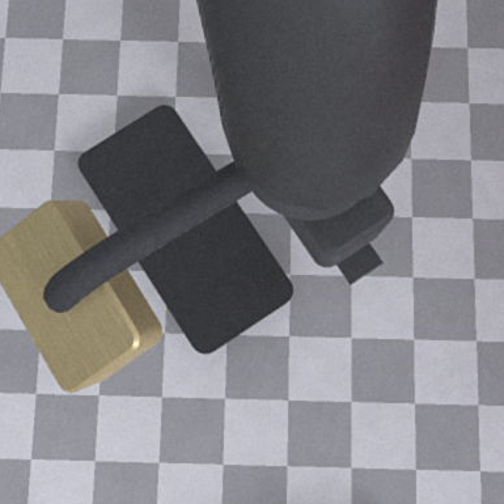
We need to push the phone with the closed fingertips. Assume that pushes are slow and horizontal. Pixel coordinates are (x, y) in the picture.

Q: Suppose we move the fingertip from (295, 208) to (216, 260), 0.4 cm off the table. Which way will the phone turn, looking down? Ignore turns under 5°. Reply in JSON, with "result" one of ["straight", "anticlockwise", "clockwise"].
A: {"result": "clockwise"}
